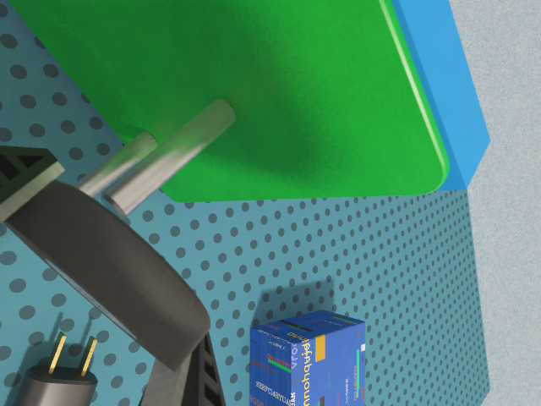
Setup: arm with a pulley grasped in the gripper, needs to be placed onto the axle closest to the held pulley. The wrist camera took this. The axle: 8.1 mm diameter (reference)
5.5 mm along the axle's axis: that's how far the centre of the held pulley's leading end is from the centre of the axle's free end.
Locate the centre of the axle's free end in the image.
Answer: (110,208)
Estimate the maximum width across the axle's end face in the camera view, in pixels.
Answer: 27 px
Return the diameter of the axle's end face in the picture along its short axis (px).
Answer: 6 px
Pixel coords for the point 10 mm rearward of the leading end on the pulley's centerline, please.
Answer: (98,293)
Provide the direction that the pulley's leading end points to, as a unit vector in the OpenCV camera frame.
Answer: [0.58, -0.67, 0.48]
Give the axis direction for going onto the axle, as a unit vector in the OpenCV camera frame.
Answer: [0.58, -0.66, 0.48]
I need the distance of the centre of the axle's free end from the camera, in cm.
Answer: 9.4 cm
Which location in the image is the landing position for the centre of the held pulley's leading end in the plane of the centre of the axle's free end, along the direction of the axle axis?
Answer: (150,242)
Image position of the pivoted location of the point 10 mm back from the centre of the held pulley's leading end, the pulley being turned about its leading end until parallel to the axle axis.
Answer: (98,293)
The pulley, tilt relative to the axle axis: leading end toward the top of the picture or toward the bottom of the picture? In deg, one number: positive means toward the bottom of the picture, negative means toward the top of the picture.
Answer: 0
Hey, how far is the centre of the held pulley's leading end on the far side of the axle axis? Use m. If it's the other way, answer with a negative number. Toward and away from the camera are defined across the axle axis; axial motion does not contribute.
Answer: -0.0032
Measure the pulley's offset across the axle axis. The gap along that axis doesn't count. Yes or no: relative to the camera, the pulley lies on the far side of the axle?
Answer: No
